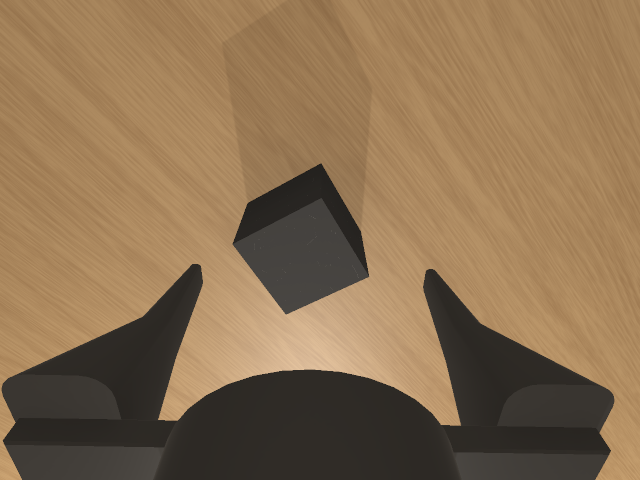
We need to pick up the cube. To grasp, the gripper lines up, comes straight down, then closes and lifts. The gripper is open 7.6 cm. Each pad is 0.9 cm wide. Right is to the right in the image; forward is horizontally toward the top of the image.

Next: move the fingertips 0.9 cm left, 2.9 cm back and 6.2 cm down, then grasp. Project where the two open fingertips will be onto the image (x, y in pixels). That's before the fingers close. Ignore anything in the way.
(222, 253) and (374, 257)

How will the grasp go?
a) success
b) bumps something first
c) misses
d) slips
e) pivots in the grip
a
